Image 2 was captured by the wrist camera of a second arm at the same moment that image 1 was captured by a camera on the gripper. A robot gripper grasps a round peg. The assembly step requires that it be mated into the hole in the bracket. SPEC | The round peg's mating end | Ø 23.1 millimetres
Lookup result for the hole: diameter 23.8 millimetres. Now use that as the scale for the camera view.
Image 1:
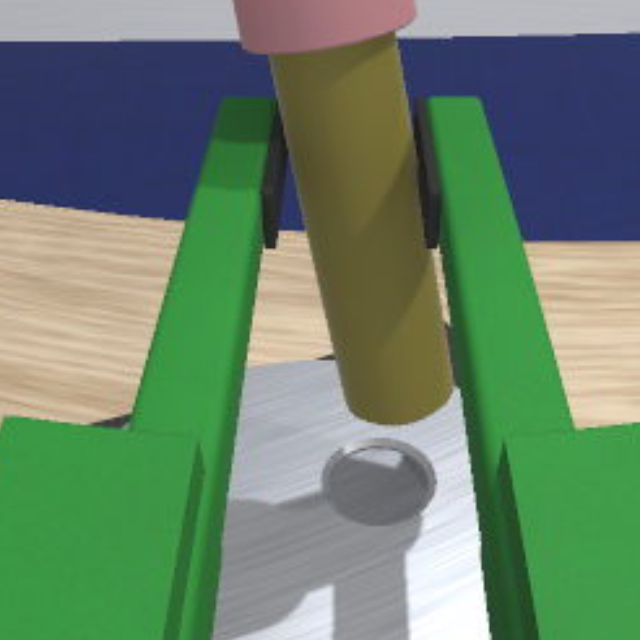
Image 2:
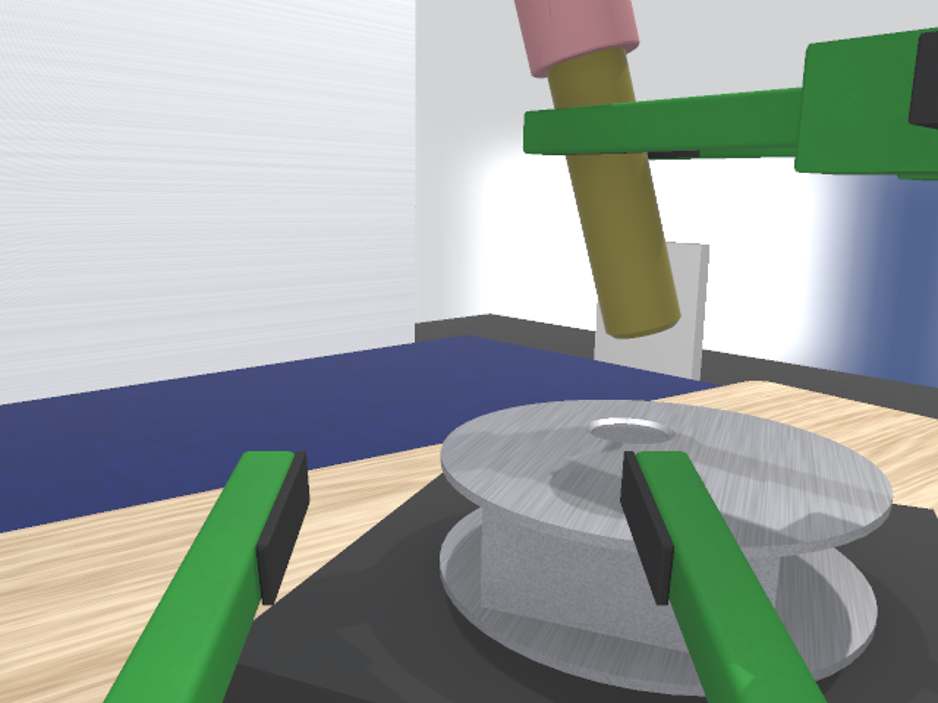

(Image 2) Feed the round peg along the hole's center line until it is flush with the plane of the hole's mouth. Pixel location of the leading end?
(638, 428)
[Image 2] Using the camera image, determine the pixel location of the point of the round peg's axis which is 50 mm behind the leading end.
(608, 167)
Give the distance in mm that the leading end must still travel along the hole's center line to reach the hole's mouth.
31.2 mm
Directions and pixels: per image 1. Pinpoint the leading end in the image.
(400, 397)
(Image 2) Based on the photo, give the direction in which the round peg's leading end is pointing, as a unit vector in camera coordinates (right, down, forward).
[0.25, 0.96, 0.16]
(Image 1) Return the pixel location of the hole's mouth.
(378, 480)
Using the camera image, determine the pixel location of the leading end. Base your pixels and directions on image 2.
(644, 330)
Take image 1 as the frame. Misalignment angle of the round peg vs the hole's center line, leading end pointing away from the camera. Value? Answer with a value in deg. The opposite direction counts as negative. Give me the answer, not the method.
-11
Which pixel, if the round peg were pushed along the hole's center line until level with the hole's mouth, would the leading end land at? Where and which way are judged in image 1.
(395, 480)
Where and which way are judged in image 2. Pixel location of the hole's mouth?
(630, 430)
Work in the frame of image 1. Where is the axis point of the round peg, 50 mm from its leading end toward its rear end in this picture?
(359, 189)
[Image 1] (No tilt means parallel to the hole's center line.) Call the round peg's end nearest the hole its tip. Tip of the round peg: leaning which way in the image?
Right
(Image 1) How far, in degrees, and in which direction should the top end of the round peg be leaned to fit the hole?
11° to the right
